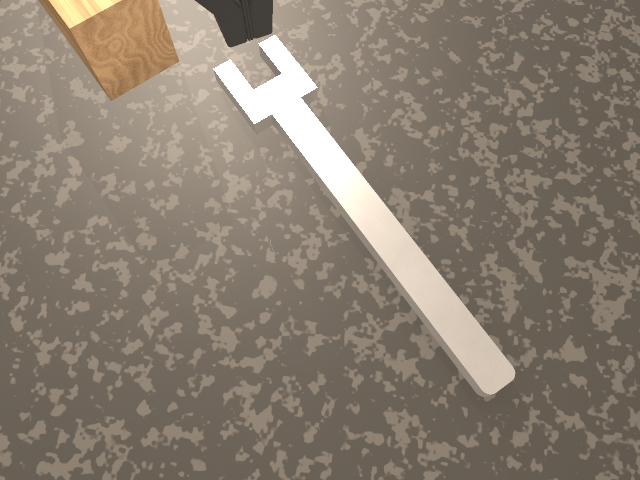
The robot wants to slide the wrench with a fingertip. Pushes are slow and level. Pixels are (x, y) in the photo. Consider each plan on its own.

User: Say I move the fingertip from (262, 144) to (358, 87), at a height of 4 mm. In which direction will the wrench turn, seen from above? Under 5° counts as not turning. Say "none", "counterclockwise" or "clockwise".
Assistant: clockwise

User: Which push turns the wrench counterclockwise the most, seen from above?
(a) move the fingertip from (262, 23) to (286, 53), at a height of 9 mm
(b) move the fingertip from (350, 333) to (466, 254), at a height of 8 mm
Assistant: (b)

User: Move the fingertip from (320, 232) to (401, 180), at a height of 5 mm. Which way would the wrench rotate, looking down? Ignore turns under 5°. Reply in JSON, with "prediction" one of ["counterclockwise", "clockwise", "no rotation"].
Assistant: {"prediction": "counterclockwise"}

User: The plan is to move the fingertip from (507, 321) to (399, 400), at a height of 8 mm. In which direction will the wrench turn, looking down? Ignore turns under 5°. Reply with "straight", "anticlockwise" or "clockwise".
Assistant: clockwise

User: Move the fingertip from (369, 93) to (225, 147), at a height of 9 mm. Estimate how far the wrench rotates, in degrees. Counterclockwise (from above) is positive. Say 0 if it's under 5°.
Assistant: 27

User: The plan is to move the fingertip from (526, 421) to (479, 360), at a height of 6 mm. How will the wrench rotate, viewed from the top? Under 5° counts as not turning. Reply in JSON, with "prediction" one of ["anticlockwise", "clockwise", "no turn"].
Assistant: {"prediction": "no turn"}
